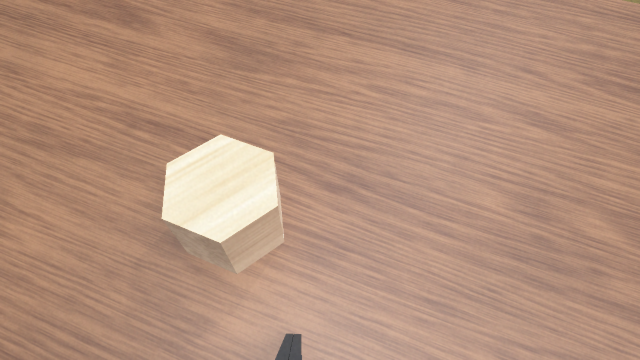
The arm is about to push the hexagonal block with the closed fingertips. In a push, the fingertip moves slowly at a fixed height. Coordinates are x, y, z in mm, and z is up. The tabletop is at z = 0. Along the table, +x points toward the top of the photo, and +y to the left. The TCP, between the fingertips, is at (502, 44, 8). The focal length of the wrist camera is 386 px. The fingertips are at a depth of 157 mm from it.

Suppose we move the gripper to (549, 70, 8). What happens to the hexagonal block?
It slides along with almost no turn.

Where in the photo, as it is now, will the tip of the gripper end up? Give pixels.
(241, 233)

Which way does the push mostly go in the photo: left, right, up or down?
up
